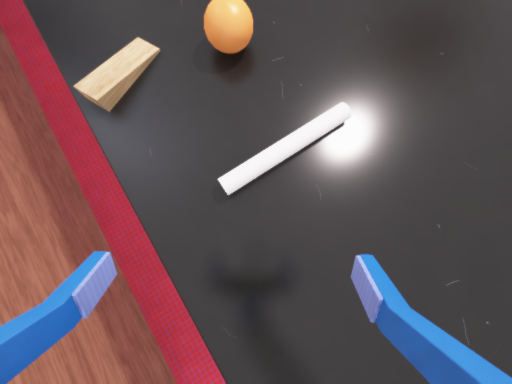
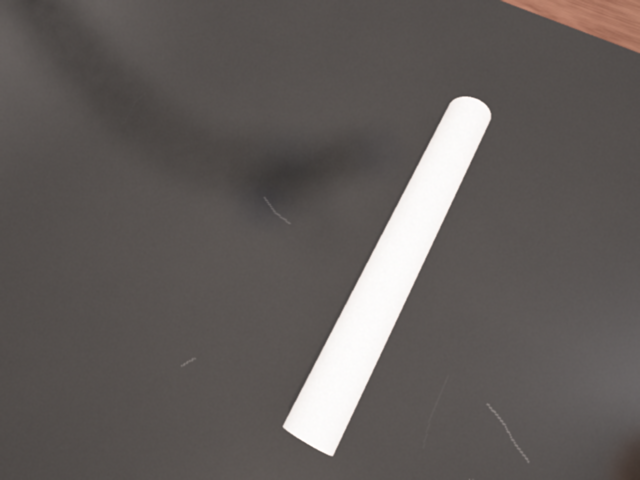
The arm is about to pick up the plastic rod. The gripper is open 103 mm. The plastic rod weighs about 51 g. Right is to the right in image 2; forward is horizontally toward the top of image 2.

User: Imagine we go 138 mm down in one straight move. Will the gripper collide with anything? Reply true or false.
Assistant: false
